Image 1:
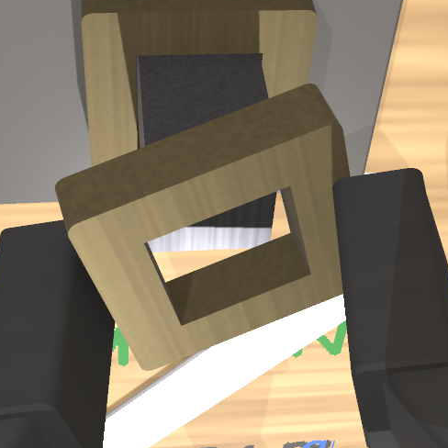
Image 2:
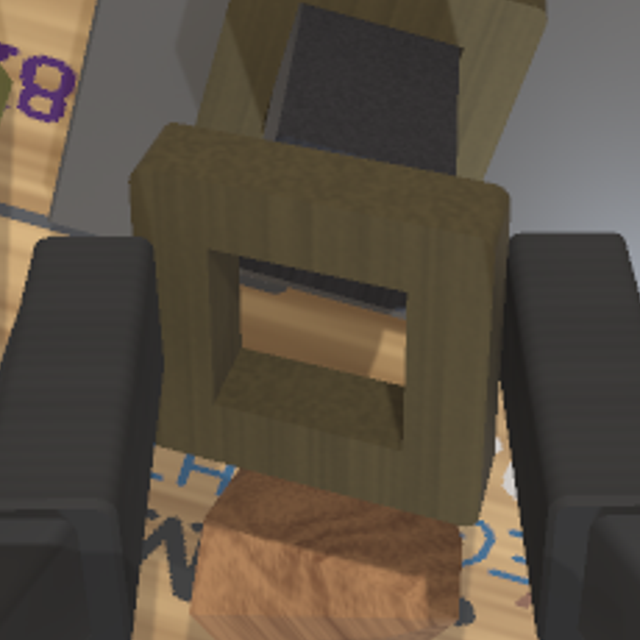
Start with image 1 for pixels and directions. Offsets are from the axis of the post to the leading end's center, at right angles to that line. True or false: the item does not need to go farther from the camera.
False
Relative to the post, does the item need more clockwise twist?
Yes.
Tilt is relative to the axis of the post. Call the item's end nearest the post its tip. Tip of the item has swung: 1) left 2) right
1
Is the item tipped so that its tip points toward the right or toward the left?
Its tip points toward the left.
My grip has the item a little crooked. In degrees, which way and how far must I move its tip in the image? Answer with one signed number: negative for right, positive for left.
-12°
